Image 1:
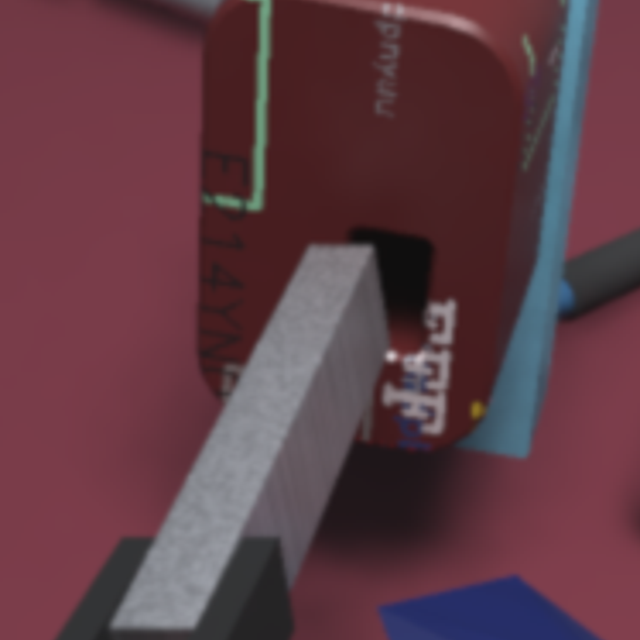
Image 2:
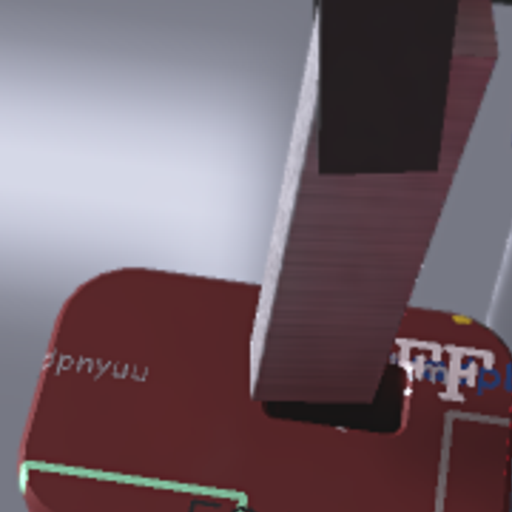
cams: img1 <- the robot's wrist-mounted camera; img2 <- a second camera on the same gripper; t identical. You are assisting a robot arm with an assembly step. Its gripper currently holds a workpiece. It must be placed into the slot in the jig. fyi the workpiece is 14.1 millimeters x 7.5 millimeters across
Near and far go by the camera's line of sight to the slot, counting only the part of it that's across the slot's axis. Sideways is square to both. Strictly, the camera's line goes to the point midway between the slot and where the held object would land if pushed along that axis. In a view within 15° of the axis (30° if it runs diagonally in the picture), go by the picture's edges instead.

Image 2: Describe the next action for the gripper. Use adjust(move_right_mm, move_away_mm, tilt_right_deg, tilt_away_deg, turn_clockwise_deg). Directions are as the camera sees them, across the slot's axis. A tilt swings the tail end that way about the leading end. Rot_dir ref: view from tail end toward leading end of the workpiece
adjust(3.3, 2.4, -6, 0, 11)
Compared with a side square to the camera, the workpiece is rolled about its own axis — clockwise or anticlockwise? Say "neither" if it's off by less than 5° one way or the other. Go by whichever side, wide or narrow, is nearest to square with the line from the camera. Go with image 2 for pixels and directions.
anticlockwise
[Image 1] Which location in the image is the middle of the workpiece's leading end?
[350, 297]
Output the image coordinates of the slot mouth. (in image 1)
[386, 295]
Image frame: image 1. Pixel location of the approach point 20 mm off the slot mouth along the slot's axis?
[345, 376]
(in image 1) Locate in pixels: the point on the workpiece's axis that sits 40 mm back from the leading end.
[247, 520]
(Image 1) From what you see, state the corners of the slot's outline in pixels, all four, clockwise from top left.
[350, 228], [432, 242], [421, 360], [342, 347]
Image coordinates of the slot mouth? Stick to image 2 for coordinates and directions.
[338, 388]
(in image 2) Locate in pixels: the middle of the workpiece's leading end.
[311, 373]
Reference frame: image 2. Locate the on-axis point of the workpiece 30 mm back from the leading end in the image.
[350, 232]
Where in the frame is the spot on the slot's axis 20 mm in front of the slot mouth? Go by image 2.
[346, 302]
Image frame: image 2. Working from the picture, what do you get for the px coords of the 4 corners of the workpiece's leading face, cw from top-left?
[250, 343], [369, 346], [373, 403], [251, 400]
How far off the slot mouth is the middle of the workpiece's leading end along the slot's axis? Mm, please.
8 mm
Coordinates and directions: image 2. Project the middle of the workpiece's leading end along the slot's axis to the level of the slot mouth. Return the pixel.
[309, 404]
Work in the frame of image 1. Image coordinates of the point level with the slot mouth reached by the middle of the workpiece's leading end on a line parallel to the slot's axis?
[366, 268]
